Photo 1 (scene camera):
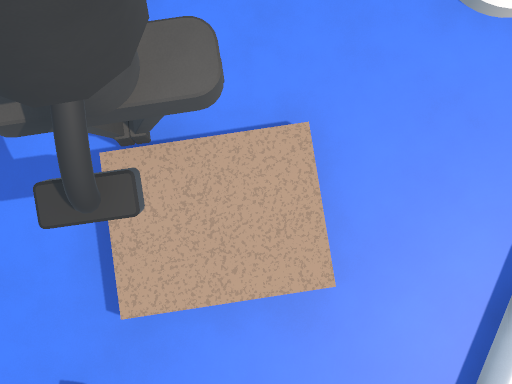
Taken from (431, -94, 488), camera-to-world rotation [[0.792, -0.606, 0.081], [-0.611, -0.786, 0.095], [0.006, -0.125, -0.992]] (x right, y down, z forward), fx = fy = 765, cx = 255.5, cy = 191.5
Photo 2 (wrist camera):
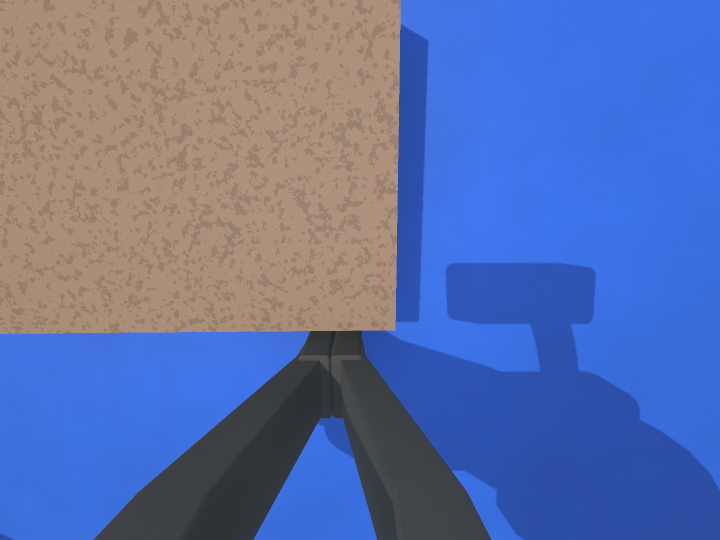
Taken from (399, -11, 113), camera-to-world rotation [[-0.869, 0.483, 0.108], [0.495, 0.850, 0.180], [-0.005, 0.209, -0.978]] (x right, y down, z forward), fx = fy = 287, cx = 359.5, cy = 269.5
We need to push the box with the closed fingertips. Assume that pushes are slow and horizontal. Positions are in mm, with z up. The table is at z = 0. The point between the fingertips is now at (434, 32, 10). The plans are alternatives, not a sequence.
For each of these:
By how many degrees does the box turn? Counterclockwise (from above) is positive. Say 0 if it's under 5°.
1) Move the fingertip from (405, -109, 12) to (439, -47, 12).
0
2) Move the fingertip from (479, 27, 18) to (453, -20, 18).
0
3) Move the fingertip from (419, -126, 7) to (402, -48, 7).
-27
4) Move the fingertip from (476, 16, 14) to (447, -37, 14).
0
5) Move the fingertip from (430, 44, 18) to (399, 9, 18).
17
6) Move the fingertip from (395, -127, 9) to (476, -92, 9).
28
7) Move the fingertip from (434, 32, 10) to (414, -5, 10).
18
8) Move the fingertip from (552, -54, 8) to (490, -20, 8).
19
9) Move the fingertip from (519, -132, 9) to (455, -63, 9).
0
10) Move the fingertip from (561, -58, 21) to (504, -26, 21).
11
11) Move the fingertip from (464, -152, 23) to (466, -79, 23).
22
